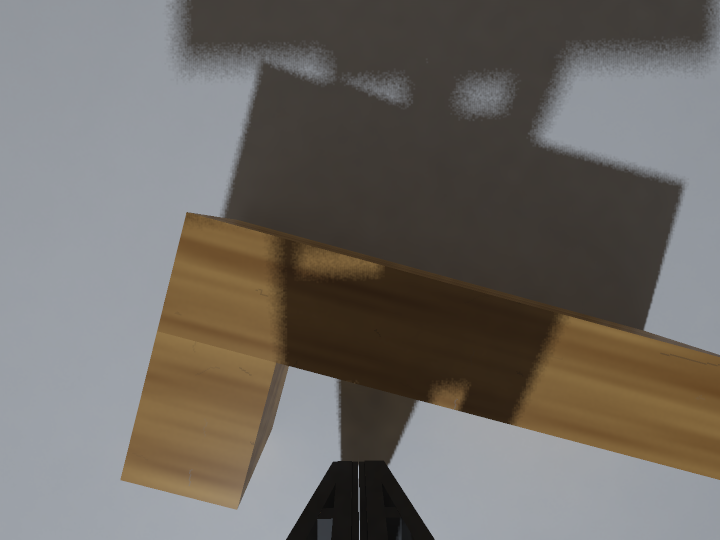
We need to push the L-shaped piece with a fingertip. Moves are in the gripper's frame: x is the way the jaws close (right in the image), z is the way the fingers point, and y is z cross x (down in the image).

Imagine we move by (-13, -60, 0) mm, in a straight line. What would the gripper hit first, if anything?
The L-shaped piece

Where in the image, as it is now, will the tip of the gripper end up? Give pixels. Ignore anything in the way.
(296, 227)

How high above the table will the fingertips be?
8 mm
